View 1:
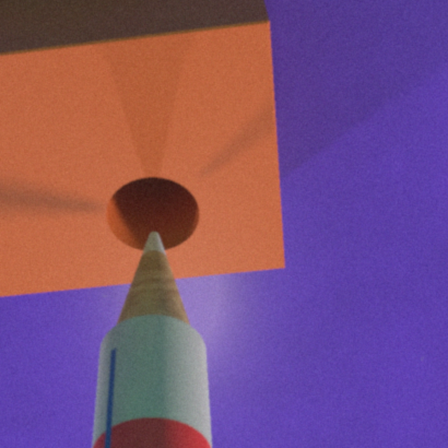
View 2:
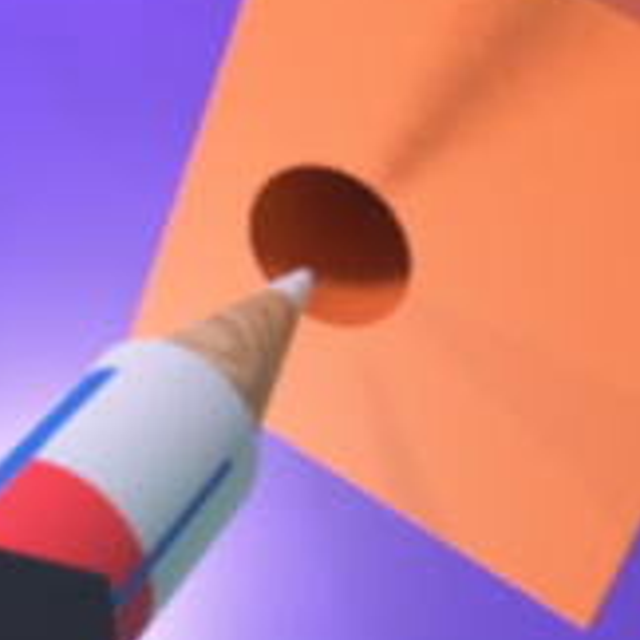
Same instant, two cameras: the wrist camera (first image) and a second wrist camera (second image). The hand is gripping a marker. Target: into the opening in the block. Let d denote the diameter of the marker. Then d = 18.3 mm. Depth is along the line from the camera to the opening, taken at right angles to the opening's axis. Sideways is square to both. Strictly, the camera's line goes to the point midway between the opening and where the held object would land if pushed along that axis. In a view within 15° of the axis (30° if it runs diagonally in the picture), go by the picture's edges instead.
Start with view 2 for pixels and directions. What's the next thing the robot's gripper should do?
It's lined up and straight, so push it straight in.
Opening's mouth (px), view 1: (152, 215)
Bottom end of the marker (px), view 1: (154, 235)
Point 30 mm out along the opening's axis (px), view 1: (151, 315)
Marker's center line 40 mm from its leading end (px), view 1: (152, 387)
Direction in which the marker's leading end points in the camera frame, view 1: [0.00, -0.57, 0.82]
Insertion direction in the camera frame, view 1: [-0.01, -0.56, 0.83]
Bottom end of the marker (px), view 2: (304, 277)
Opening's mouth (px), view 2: (327, 246)
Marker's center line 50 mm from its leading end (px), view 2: (78, 534)
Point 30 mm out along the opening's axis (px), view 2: (213, 376)
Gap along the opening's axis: 7.1 mm
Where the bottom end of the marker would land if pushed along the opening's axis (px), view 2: (329, 250)
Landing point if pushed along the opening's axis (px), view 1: (154, 214)
